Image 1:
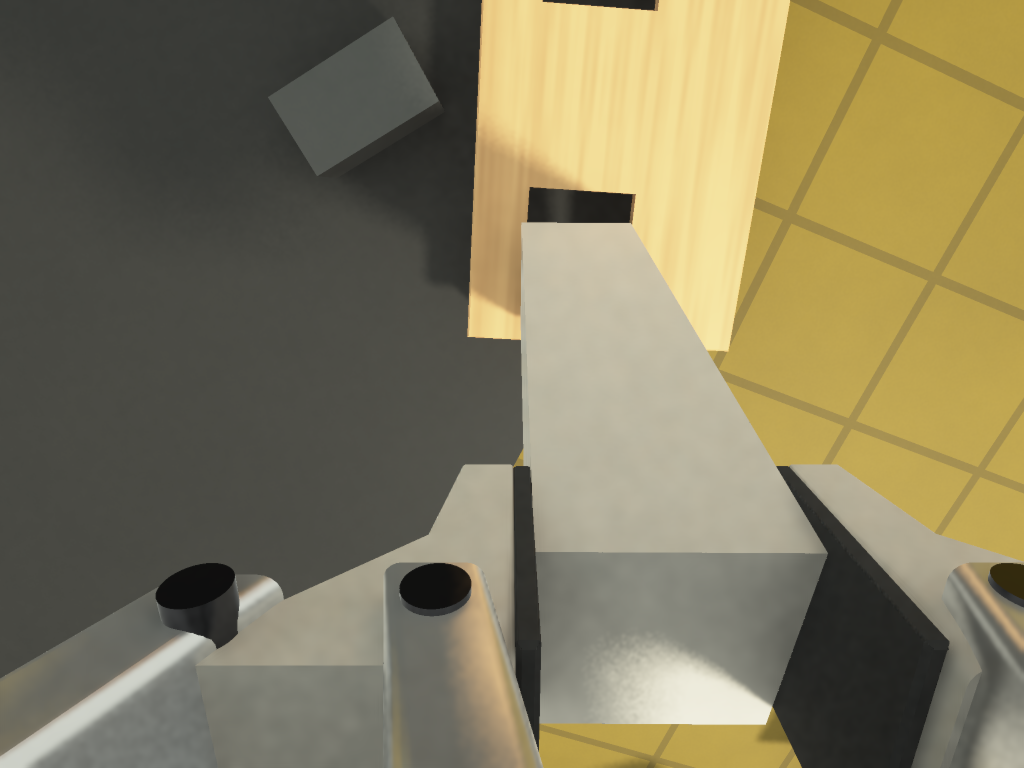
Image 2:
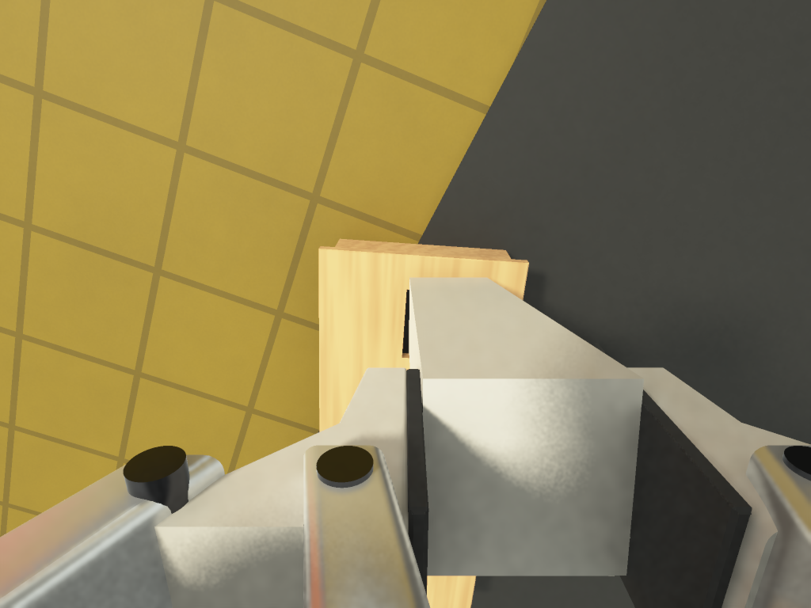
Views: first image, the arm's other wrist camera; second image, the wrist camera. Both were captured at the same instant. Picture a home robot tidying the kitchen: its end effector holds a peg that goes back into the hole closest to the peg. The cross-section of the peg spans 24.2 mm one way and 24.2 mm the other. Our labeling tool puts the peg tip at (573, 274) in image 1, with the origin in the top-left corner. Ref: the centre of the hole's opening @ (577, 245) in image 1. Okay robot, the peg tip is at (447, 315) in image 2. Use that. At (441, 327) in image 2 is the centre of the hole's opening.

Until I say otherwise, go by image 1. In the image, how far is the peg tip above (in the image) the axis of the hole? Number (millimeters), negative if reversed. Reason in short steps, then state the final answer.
Tip at (573, 274), hole at (577, 245)
Gap along the axis ≈ 5.1 mm
Pushed straight in, it lands at (570, 272)
Its miss has a component of 26.8 px toward the bottom of the picture
Scale that way ≈ 4.27 px/mm
Offset = 26.8 / 4.27 = 6.3 mm
Answer: -6.3
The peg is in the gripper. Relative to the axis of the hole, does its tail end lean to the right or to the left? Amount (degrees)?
left, 2°
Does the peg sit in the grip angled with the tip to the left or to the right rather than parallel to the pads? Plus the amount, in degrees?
0°
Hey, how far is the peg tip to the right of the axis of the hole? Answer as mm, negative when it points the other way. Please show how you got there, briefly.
Tip at (573, 274), hole at (577, 245)
Gap along the axis ≈ 5.1 mm
Pushed straight in, it lands at (570, 272)
Its miss has a component of 6.2 px to the left
Scale that way ≈ 4.19 px/mm
Offset = 6.2 / 4.19 = 1.5 mm
Answer: -1.5
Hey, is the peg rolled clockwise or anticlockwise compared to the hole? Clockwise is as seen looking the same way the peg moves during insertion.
anticlockwise
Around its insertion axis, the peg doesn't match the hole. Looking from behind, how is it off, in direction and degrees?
Counter-clockwise by 4°
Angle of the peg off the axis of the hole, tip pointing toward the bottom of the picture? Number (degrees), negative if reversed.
-13
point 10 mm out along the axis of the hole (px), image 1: (583, 249)
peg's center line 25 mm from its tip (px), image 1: (583, 319)
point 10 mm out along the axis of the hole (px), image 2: (443, 340)
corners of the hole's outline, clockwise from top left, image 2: (406, 289), (483, 294), (474, 362), (401, 357)
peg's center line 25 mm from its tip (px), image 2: (456, 333)
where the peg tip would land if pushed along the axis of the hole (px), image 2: (446, 309)
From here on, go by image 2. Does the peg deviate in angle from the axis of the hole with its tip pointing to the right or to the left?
left
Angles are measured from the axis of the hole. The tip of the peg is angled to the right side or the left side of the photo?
It is angled to the left side.
